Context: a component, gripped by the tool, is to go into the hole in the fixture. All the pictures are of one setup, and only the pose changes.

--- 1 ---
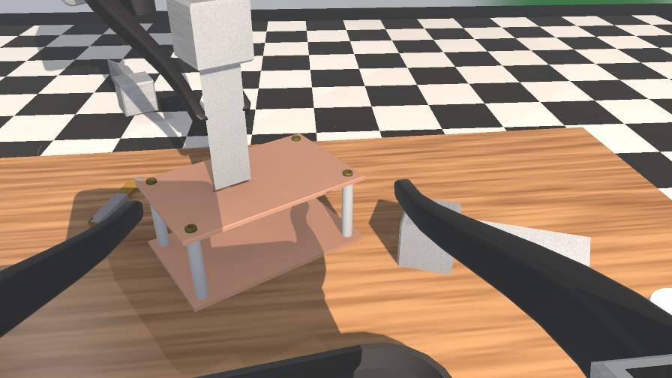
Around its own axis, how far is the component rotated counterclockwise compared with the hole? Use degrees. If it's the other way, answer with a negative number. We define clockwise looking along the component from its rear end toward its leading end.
0
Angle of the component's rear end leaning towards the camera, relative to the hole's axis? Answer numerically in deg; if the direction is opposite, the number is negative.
0
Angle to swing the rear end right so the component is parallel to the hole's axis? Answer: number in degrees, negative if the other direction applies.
0
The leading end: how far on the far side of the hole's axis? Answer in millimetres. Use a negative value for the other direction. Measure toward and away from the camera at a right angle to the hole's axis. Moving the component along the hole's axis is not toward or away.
0
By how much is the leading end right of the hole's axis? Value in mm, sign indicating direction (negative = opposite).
0
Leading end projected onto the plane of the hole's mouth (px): (228, 180)
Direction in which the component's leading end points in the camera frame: [0.00, 0.86, 0.52]

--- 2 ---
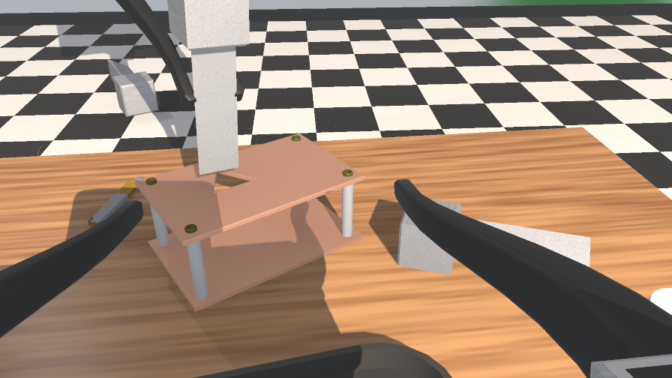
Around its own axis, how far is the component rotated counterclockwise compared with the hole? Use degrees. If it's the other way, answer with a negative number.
-6
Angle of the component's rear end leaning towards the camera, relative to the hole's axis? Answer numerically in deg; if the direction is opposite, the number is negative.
1
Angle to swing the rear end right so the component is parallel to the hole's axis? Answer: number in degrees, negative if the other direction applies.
-4
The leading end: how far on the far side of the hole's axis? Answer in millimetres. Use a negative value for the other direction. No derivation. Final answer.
-2
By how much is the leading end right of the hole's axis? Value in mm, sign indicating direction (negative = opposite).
-5
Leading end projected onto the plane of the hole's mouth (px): (217, 183)
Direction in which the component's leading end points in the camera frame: [-0.07, 0.85, 0.52]

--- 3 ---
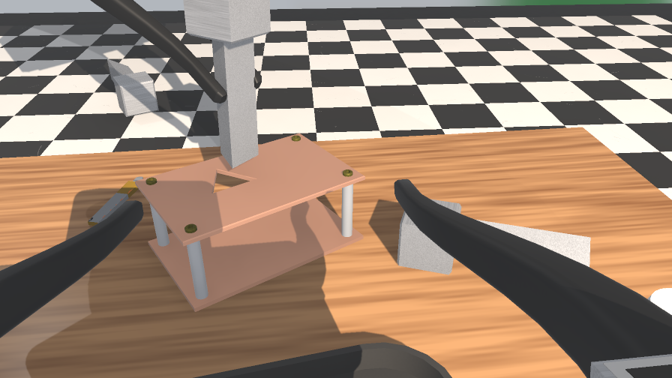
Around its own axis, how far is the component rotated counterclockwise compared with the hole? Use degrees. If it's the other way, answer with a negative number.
22
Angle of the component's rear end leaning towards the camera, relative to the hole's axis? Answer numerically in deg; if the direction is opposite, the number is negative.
-2
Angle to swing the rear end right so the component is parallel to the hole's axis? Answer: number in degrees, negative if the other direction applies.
-2
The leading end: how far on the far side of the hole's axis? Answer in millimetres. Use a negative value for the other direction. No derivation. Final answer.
4
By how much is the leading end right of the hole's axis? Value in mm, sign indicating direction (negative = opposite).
5
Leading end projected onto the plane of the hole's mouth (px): (238, 174)
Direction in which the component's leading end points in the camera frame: [-0.03, 0.88, 0.48]

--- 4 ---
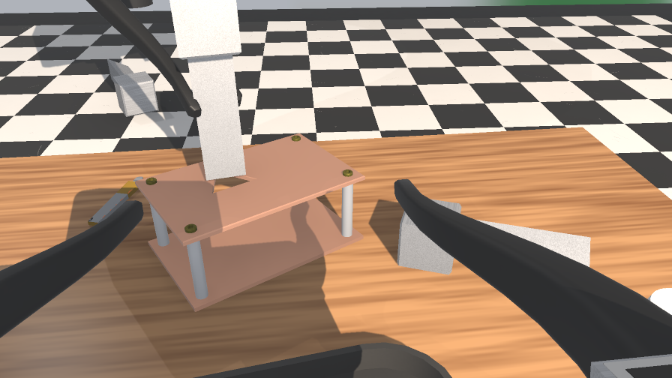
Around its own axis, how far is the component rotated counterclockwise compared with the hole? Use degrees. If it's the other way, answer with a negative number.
-19
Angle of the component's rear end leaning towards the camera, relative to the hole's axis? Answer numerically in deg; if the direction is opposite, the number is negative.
-2
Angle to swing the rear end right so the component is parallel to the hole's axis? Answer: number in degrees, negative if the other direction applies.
1
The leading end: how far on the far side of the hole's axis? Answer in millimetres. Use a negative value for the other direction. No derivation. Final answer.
2
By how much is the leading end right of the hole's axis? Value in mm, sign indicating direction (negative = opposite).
-1
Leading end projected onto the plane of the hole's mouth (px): (225, 178)
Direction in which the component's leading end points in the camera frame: [0.02, 0.87, 0.49]

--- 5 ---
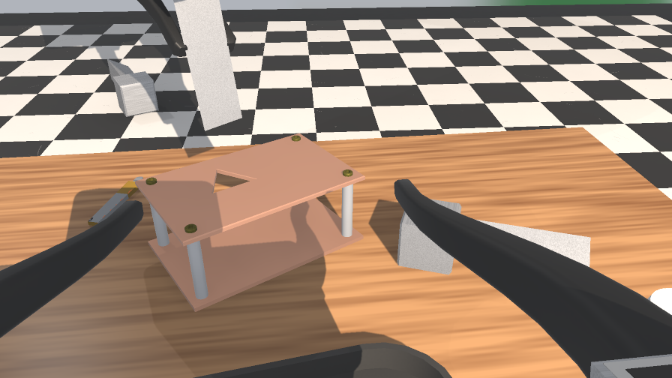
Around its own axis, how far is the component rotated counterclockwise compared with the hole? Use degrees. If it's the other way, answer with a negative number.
0
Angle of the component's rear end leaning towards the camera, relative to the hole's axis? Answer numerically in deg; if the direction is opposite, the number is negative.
1
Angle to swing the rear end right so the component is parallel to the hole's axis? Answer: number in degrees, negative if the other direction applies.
5
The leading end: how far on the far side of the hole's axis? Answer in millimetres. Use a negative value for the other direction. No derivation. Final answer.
3
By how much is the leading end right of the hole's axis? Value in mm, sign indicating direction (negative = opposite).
-1
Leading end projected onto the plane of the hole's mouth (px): (225, 177)
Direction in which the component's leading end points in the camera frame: [0.08, 0.83, 0.55]

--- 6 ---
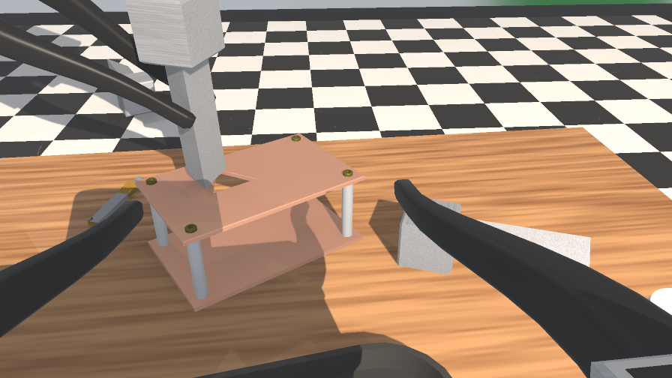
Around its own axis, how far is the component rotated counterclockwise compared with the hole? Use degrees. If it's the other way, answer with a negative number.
34
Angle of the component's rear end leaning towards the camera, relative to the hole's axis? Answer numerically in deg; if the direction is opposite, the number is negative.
2
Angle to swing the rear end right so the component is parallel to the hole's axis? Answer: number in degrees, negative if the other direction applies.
2
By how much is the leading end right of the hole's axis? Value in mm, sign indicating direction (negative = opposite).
-9
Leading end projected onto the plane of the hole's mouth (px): (206, 180)
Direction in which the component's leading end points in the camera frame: [0.03, 0.83, 0.55]

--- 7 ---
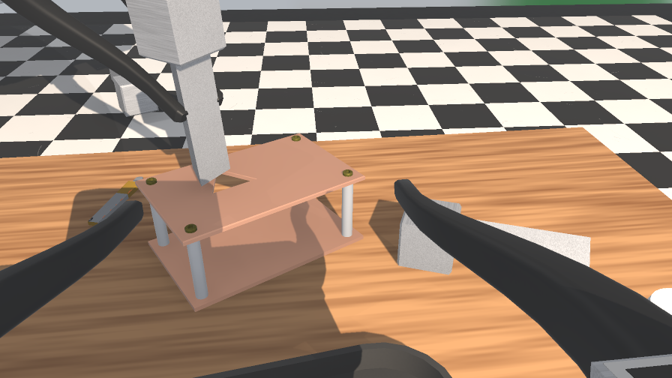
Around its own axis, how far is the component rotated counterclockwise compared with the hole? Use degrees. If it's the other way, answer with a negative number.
19
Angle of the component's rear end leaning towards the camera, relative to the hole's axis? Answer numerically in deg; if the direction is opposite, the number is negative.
1
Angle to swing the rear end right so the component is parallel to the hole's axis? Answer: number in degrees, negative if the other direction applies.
3
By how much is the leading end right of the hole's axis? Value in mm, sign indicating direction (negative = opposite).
-8
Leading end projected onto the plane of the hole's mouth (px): (209, 181)
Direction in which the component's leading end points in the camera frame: [0.05, 0.84, 0.54]
